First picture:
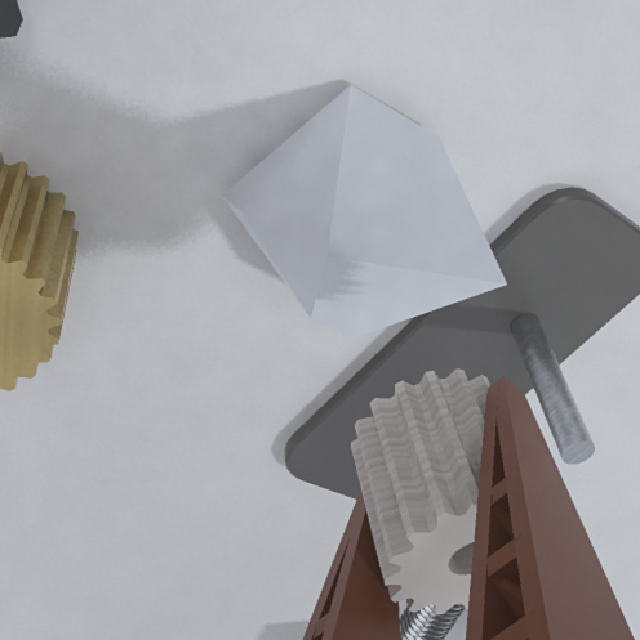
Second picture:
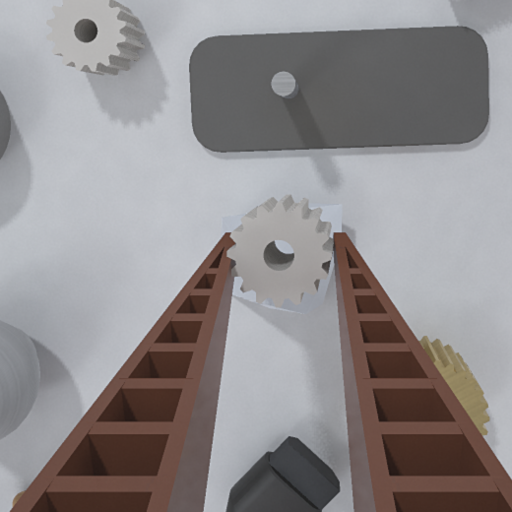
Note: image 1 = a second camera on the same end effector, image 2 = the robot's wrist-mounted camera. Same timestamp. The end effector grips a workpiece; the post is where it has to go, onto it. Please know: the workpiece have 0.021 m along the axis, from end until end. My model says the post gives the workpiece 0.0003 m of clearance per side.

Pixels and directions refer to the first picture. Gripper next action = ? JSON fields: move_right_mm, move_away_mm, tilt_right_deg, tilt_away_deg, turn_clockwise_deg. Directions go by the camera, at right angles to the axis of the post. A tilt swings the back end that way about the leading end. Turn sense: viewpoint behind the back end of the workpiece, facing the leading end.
{"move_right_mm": 20.7, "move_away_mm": 32.6, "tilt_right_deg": -4, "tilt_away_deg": 0, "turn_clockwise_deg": 0}
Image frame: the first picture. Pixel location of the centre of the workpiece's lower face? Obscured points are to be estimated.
[429, 426]
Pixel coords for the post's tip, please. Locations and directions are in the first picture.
[578, 452]
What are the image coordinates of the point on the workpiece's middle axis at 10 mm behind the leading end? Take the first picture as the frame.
[449, 485]
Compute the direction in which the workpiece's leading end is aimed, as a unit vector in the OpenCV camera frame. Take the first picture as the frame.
[-0.29, -0.52, 0.80]
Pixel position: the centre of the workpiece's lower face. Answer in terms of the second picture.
[288, 240]
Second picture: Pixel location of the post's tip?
[283, 83]
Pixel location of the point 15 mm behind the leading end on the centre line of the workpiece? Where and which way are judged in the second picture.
[281, 250]
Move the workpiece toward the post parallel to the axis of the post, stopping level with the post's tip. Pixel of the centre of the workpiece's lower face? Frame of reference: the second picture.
[289, 233]
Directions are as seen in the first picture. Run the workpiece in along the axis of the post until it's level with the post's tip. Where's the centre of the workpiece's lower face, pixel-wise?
[416, 378]
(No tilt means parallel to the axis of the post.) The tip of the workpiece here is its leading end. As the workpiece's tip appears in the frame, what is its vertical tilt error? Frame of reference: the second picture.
Tip tilted down
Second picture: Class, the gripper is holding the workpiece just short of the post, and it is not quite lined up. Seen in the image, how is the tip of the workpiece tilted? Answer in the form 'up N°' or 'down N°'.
down 2°
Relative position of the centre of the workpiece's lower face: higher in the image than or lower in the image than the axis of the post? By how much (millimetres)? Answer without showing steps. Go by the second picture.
38.6 mm lower
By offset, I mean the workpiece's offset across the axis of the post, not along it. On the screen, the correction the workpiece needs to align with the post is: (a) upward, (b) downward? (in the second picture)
(a) upward
